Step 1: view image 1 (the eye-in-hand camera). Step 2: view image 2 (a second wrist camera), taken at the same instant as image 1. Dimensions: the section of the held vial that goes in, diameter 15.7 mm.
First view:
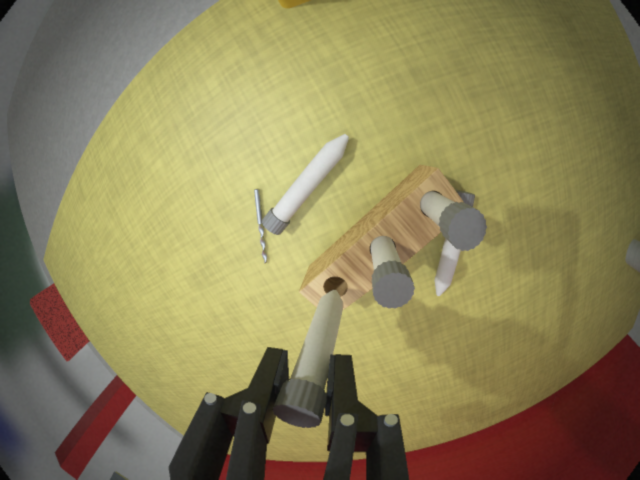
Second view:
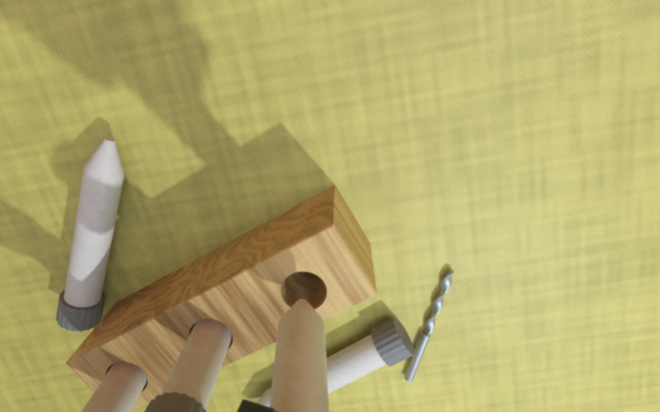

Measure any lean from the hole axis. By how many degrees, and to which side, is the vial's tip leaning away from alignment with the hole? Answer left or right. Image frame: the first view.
4 degrees, right
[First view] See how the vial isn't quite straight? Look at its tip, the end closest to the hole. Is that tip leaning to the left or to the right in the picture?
Right
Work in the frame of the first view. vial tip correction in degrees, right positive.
-4
